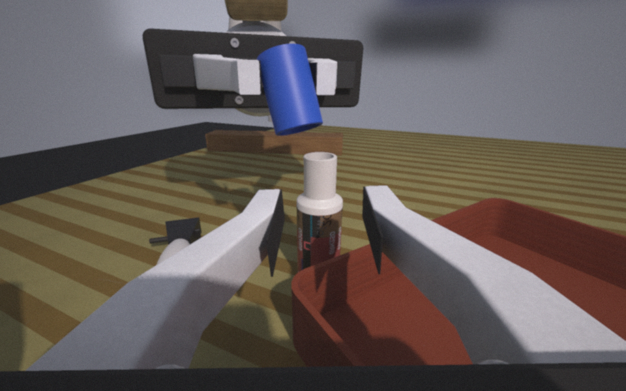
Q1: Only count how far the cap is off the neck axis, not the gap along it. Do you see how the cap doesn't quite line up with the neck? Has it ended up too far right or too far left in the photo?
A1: It's ended up too far left.
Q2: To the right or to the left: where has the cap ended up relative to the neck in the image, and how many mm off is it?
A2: To the left, 9.2 mm
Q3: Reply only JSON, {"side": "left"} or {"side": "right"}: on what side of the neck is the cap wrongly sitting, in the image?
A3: {"side": "left"}
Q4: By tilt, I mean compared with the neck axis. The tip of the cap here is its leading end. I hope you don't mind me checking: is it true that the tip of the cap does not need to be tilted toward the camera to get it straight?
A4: Yes
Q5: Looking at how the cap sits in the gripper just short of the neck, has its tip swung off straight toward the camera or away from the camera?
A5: Its tip has swung 16.6° toward the camera.
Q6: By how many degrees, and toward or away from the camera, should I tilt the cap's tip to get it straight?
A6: 16.6 degrees, away from the camera.
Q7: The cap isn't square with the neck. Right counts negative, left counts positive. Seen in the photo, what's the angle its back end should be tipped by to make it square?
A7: -14.1°
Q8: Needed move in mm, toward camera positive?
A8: -10.3 mm
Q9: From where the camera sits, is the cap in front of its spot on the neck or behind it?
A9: in front
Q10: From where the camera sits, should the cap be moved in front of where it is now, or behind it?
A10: behind
